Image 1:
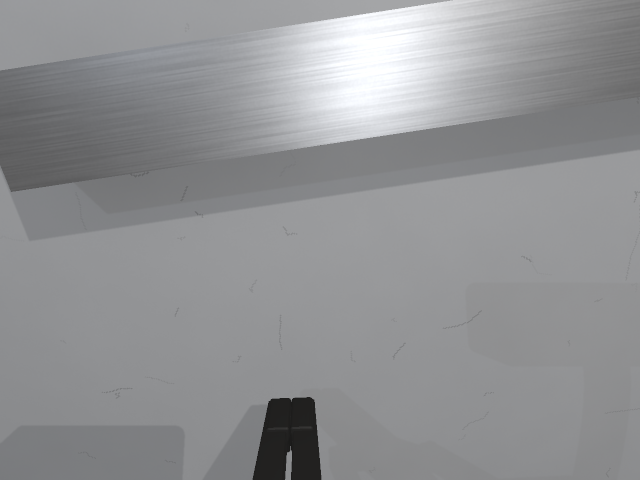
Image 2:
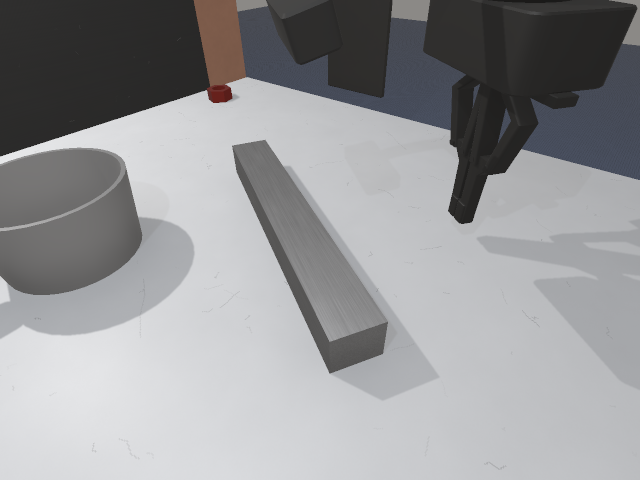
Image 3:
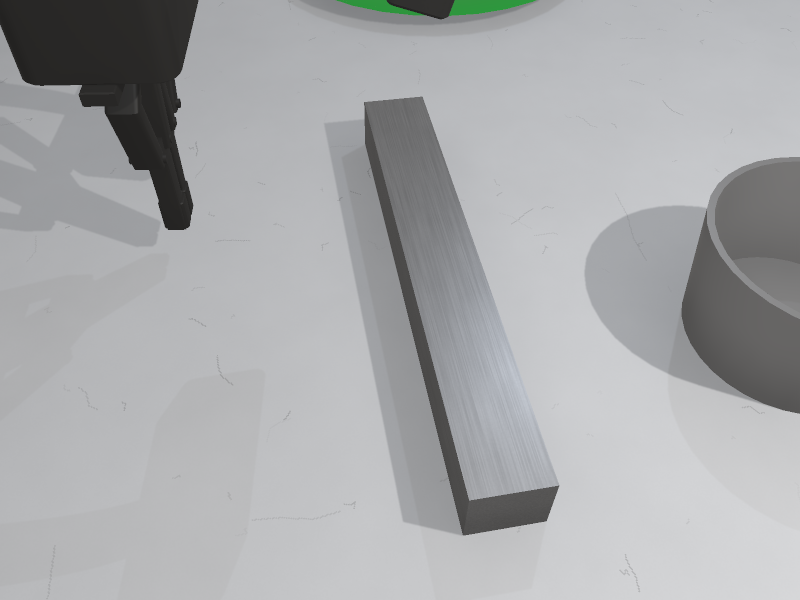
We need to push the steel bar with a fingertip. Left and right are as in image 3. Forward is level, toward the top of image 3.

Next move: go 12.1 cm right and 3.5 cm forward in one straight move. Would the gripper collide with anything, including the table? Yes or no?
Yes
